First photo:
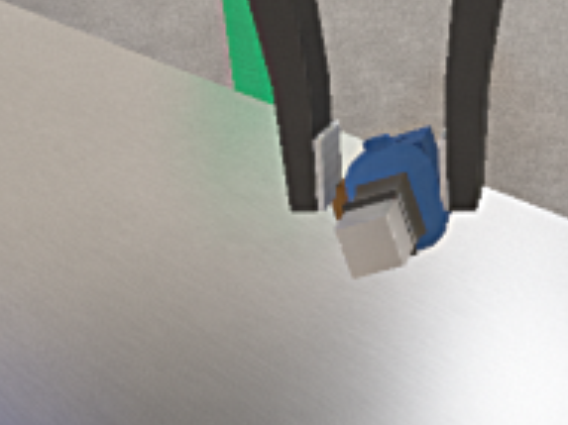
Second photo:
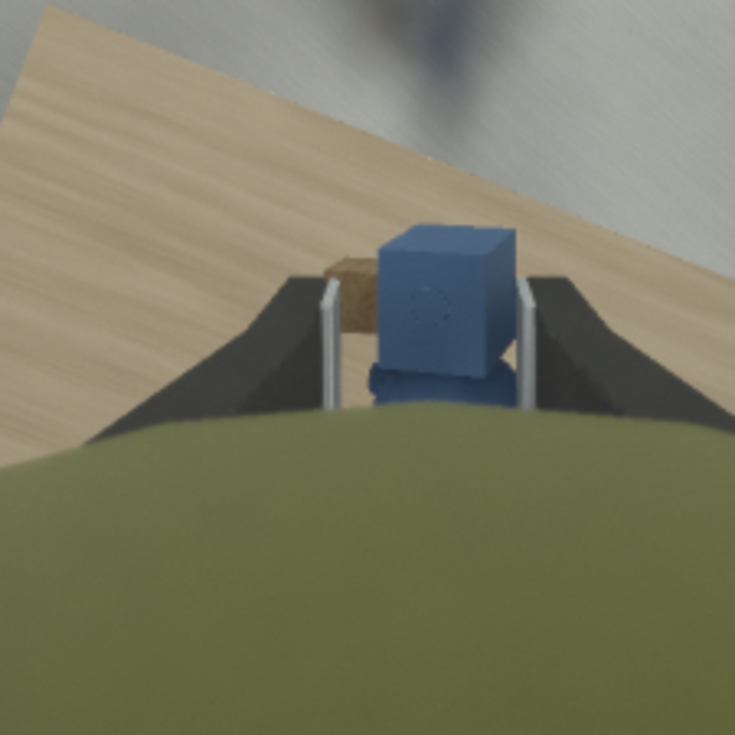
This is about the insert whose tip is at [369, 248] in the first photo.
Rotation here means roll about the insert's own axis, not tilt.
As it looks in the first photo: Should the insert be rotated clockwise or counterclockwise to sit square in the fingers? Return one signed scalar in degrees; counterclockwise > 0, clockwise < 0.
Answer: -16.4
